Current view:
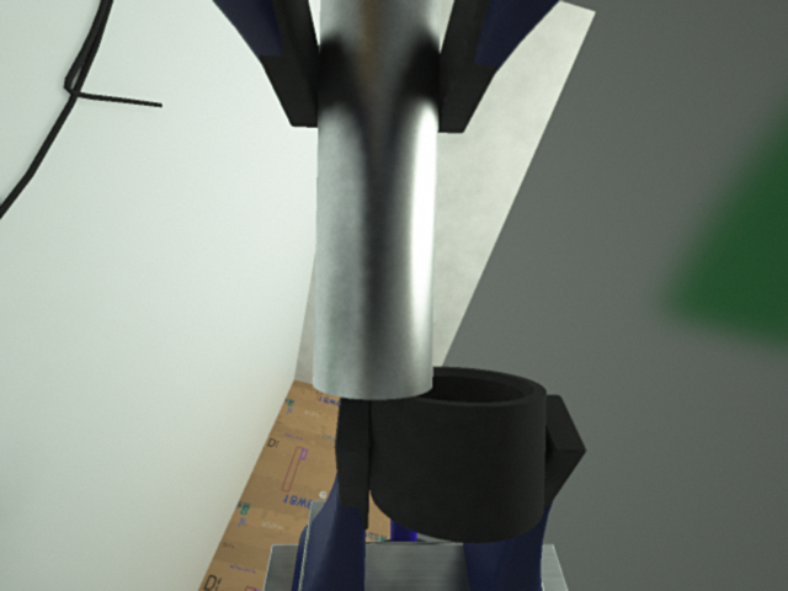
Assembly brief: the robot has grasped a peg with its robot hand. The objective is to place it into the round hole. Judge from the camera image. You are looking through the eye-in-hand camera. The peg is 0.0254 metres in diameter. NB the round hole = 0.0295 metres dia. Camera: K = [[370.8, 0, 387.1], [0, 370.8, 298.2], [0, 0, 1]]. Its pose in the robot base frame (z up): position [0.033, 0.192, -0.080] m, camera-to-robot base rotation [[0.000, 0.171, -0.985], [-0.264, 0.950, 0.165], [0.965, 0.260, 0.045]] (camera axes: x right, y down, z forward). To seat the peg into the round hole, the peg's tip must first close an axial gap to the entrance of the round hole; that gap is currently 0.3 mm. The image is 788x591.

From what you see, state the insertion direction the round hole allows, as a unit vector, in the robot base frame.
[0.17, 0.96, 0.24]

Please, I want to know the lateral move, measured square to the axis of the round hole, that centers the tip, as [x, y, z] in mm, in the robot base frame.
[-3.7, -3.9, 18.1]

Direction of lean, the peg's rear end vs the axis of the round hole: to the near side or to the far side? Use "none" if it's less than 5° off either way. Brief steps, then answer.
Tip at (372, 382)
50 mm back along its center line: (377, 149)
If it were straight, that would be at (378, 150)
The difference has a component of 1.0 px to the near side
At about 1.93 px/mm, that's 1.0 / 1.93 = 0.5 mm
Its rear end leans asin(0.5 / 50) = 1° that way, so its tip points to the far side
Final answer: none

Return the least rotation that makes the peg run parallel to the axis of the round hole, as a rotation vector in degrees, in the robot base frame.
[0, 0, -1]

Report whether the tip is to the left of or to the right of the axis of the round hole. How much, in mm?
18.1 mm left

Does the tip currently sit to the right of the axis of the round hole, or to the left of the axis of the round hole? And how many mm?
18.1 mm left

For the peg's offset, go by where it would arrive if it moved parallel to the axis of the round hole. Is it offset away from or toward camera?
Toward

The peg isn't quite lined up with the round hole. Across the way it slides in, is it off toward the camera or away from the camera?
toward

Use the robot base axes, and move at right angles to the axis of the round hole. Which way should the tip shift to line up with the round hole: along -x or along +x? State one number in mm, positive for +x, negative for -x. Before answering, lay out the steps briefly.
Move right ≈ 18.1 mm, along [0.08, -0.25, 0.96]
Move to the far side ≈ 5.3 mm, along [-0.98, 0.14, 0.12]
x: 18.1 × 0.08 + 5.3 × -0.98 = -3.7 mm
Final answer: -3.7

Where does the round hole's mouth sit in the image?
(455, 381)

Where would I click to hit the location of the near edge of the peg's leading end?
(364, 399)

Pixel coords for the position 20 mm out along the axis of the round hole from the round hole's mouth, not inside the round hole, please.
(457, 293)

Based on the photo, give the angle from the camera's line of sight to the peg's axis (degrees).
76

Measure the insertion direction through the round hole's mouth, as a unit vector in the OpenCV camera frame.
[-0.02, 1.00, 0.00]

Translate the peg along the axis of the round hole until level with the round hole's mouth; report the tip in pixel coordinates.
(372, 384)
